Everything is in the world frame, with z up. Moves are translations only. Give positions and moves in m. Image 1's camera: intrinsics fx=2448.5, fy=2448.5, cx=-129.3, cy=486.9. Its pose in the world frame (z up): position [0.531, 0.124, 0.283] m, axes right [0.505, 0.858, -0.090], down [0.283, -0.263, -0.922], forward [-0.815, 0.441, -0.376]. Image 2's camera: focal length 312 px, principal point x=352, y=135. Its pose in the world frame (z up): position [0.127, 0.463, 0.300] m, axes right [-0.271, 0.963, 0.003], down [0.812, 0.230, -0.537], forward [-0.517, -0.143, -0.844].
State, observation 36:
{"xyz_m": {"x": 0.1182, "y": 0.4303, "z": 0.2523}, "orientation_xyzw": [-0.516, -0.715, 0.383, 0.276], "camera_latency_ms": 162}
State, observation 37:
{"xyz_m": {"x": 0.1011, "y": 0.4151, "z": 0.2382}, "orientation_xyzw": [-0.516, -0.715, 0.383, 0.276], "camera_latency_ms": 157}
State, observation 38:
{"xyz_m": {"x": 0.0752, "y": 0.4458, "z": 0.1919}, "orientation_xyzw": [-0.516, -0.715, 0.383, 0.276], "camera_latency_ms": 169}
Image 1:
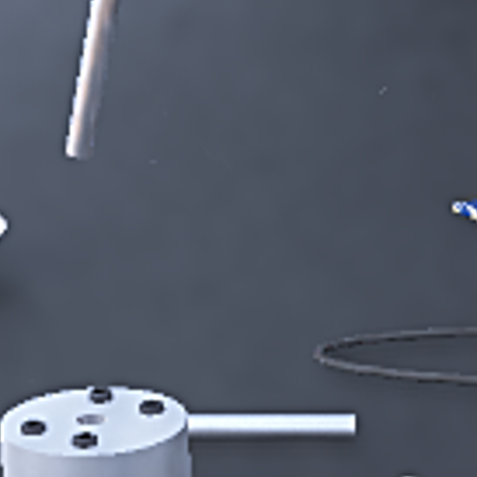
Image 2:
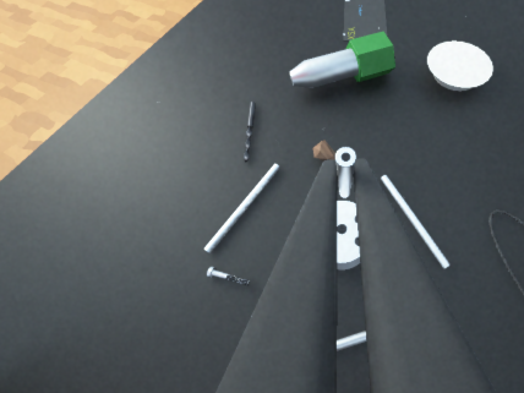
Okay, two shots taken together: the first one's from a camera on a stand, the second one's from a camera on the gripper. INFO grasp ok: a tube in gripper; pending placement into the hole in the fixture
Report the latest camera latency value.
169 ms

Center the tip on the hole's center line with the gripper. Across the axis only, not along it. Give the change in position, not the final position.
{"x": 0.0026, "y": -0.0026, "z": 0.0000}

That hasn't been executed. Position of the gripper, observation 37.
{"x": 0.1011, "y": 0.4151, "z": 0.2382}

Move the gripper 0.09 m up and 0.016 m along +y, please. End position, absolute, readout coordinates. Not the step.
{"x": 0.0752, "y": 0.4618, "z": 0.2819}
